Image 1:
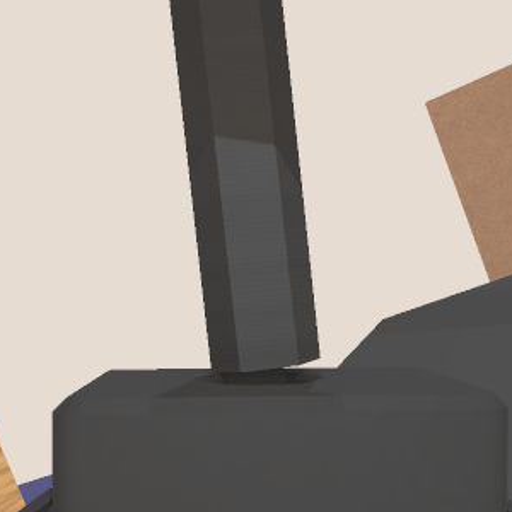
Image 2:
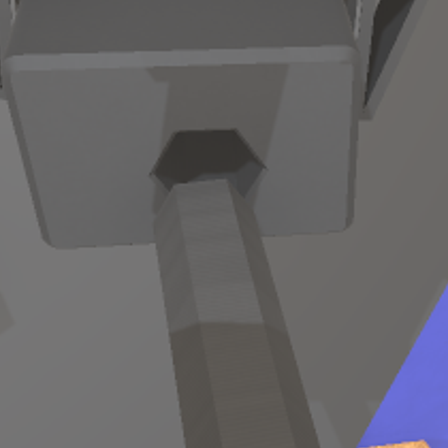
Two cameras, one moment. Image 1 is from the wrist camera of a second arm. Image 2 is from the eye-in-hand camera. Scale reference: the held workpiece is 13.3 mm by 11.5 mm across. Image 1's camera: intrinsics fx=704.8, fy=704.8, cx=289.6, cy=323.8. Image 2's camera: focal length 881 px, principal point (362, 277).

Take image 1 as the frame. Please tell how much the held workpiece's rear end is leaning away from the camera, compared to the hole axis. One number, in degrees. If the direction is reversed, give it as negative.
-0.1

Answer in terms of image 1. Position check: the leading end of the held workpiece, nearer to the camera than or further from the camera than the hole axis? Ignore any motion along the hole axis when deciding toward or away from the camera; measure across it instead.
Further

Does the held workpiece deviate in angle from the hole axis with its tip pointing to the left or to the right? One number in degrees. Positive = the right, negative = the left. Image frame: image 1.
6.3

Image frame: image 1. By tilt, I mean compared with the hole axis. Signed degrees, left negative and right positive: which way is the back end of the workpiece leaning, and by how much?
-6.3°
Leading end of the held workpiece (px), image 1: (266, 364)
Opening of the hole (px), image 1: (259, 377)
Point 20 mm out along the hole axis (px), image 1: (259, 197)
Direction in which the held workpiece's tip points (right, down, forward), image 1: [0.11, 0.99, 0.04]
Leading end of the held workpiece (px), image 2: (203, 216)
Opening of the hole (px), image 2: (209, 173)
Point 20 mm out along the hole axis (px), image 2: (213, 279)
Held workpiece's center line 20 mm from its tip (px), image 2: (226, 323)
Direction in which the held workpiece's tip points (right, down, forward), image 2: [-0.26, -0.67, 0.70]
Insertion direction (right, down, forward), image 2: [-0.15, -0.67, 0.72]
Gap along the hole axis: 0.9 mm
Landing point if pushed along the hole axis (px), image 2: (203, 212)
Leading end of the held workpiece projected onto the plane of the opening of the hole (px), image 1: (266, 371)
